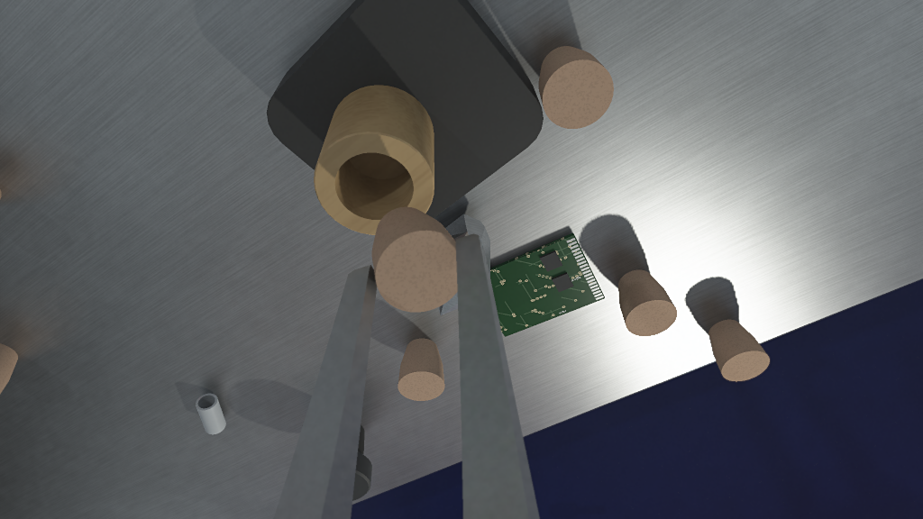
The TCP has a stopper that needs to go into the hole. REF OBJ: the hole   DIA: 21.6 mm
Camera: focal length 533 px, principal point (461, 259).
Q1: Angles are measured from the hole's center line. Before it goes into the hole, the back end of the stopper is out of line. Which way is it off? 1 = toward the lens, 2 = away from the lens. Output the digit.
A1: 1

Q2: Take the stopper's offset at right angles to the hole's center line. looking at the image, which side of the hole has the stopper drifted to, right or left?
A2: right

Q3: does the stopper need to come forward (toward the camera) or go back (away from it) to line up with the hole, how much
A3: forward, 7.1 mm

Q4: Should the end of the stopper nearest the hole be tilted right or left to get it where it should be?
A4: right

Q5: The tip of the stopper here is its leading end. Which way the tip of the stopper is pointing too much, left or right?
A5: It points too much to the left.
